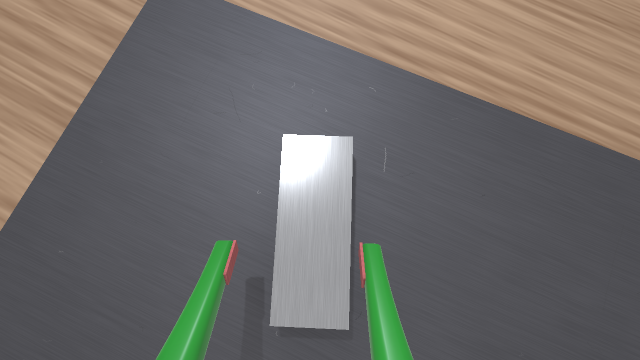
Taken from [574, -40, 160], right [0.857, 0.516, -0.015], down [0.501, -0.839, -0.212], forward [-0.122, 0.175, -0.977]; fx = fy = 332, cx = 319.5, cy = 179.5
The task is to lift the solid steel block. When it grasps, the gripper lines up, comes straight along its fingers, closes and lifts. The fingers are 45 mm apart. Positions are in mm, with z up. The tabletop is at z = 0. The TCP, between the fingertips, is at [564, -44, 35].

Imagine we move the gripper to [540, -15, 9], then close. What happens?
A finger hits the solid steel block on the way in.
